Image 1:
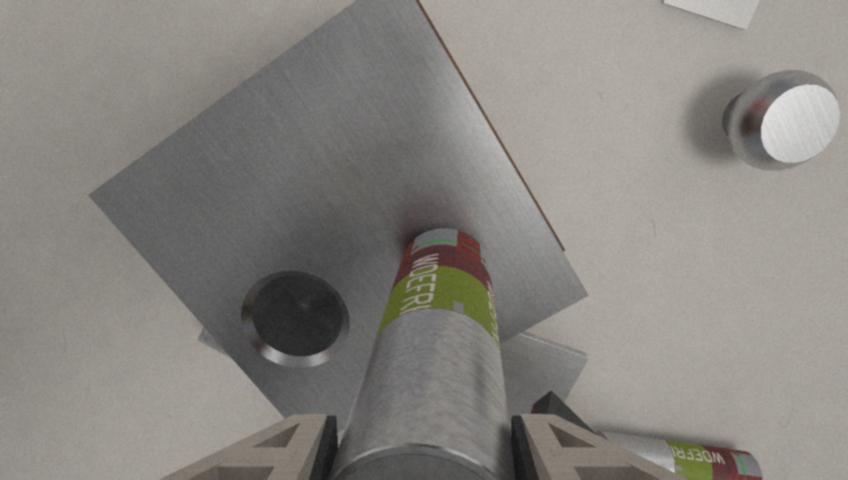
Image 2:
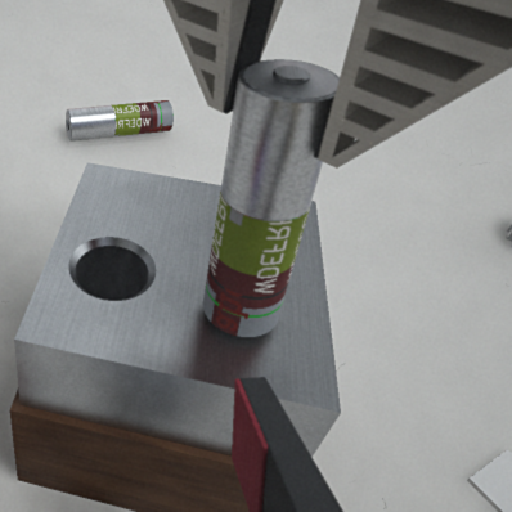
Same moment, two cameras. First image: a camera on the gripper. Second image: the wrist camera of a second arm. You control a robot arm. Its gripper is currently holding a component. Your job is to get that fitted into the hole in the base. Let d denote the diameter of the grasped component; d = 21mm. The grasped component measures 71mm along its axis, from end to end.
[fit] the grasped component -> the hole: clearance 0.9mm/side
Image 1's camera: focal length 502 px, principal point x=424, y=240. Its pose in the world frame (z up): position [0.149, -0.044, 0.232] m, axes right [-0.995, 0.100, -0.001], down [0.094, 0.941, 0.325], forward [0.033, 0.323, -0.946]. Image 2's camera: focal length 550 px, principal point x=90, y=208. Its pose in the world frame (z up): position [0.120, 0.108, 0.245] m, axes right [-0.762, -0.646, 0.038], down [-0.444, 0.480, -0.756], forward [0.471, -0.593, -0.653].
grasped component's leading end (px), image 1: x=445, y=270
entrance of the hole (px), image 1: x=295, y=320
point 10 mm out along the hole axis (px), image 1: x=284, y=341
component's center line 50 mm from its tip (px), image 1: x=431, y=405
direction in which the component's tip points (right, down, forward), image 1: [0.08, -0.32, 0.94]
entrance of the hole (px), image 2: x=112, y=267
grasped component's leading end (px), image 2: x=240, y=308
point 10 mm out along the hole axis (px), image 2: x=114, y=243
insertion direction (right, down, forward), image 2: [-0.04, 0.76, 0.65]
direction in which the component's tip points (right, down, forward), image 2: [0.02, 0.79, 0.61]
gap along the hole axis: 0.17 cm
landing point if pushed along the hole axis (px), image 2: x=238, y=312
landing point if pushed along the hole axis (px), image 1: x=444, y=267

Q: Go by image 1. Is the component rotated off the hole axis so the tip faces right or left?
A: right

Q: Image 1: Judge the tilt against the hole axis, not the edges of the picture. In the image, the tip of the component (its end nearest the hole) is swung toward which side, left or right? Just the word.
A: right

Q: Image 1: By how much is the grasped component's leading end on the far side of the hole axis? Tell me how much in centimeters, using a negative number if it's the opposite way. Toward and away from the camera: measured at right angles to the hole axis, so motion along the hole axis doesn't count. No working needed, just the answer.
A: -2.30

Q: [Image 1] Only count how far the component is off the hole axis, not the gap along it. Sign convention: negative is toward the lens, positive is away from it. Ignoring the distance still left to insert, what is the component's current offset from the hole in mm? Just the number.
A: -23.0

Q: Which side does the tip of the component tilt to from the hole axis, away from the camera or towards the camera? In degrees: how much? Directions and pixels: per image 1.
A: towards, 1°

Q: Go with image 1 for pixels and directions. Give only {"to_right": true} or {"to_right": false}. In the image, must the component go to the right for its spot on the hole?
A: {"to_right": false}

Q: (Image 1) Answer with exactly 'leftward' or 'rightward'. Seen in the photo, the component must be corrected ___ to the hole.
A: leftward
